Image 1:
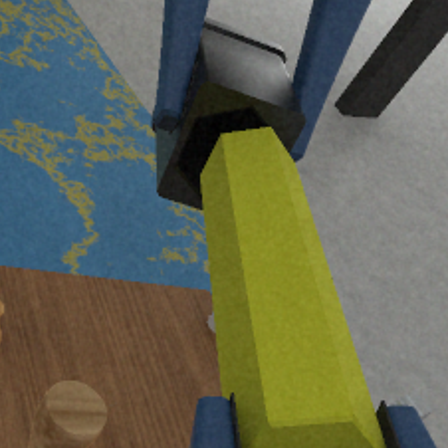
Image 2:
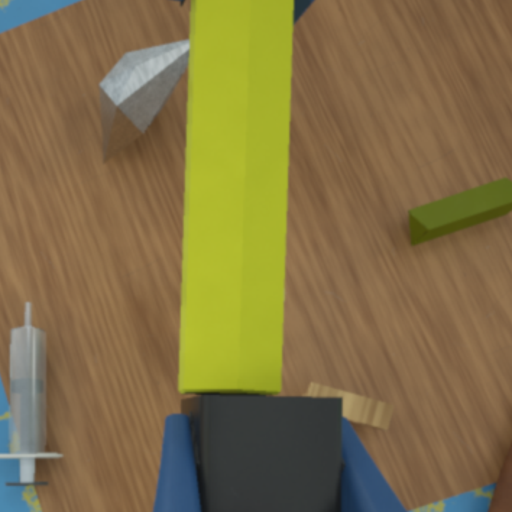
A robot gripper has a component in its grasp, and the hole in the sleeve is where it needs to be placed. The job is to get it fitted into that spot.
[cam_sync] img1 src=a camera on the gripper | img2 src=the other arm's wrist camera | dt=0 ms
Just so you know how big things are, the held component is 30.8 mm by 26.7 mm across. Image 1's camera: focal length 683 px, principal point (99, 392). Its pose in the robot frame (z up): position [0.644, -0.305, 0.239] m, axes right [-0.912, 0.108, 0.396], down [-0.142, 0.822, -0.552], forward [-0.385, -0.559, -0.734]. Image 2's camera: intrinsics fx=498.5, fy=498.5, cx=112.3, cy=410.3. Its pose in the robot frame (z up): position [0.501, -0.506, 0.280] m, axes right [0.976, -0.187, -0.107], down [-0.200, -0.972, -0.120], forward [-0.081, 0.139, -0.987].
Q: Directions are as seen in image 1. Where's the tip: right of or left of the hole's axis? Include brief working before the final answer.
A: Tip at (246, 168), hole at (228, 157)
Gap along the axis ≈ 1.2 mm
Pushed straight in, it lands at (246, 166)
Its miss has a component of 15.9 px right
Scale that way ≈ 3.14 px/mm
Offset = 15.9 / 3.14 = 5.1 mm
Answer: right
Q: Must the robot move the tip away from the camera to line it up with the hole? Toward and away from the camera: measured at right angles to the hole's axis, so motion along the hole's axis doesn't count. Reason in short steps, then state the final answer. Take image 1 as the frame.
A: Image 1: tip at (246, 168), hole at (228, 157)
Image 2: tip at (226, 394), hole at (251, 398)
Let g be the gap along the axis, d the offset away from image 1's camera, and s the offset to the right in image 1
s ≈ 5.1 mm
In image 1 it looks 4.8 mm out along the axis: 0.45 g + 0.89 d - 0.02 s = 4.8
In image 2 it looks 1.2 mm out along the axis: 1.0 g - 0.02 d + 0.03 s = 1.2
Solving: g = 1.1 mm, d = 4.9 mm
Answer: no
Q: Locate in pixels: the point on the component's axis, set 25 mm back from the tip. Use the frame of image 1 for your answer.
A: (254, 206)
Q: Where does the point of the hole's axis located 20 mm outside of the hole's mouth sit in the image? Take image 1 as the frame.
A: (234, 187)
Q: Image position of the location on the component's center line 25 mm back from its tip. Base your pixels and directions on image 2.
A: (229, 308)
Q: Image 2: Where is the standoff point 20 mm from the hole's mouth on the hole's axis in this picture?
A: (252, 329)
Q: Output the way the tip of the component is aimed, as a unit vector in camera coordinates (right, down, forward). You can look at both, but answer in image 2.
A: [-0.03, 1.00, 0.00]
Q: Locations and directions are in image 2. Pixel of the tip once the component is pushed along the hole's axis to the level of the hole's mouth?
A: (226, 398)
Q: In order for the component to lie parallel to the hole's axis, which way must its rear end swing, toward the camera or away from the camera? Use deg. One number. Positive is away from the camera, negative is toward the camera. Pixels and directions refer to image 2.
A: 0
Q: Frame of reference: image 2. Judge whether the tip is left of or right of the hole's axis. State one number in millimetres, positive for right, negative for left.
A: -7.0
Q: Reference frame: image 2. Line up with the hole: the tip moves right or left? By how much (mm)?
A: 7.0 mm right
